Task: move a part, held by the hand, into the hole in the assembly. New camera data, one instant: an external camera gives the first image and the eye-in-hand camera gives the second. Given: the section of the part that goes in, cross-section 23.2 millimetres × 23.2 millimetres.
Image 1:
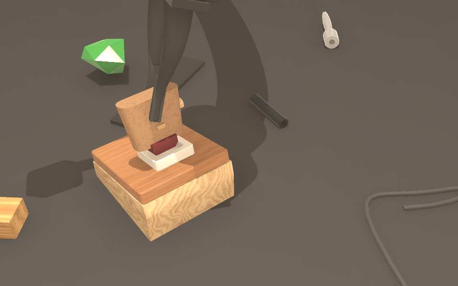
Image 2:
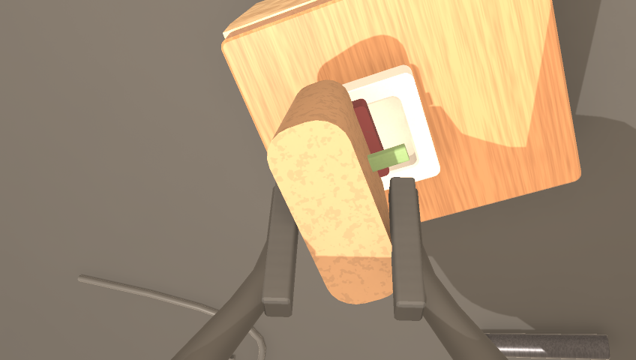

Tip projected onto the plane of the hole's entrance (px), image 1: (161, 152)
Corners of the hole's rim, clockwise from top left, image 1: (144, 147), (169, 135), (183, 144), (158, 156)
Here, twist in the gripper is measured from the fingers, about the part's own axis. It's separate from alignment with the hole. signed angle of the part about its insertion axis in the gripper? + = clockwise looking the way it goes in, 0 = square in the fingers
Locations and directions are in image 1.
-21°
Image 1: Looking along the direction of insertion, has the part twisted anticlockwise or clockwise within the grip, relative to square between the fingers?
anticlockwise
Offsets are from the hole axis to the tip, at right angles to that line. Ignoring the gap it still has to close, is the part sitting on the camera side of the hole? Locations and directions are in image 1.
Yes
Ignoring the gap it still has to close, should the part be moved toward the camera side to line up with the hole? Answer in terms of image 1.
No
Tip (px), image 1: (160, 147)
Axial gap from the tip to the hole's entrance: 5 mm
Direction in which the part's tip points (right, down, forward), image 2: [0.05, -0.47, 0.88]
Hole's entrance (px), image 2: (370, 142)
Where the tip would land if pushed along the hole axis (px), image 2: (341, 132)
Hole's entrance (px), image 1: (163, 146)
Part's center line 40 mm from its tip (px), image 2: (338, 205)
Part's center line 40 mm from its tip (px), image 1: (149, 102)
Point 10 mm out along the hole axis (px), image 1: (161, 135)
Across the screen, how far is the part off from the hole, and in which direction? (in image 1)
3 mm to the left
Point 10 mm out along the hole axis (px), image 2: (371, 156)
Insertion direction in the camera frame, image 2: [0.06, -0.48, 0.88]
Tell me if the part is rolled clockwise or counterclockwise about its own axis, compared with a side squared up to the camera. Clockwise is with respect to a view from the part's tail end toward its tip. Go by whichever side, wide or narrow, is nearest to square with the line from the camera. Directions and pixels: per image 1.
Counterclockwise
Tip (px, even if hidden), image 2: (340, 138)
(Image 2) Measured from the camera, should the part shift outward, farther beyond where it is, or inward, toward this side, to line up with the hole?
Outward
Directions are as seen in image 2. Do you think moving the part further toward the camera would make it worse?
Yes
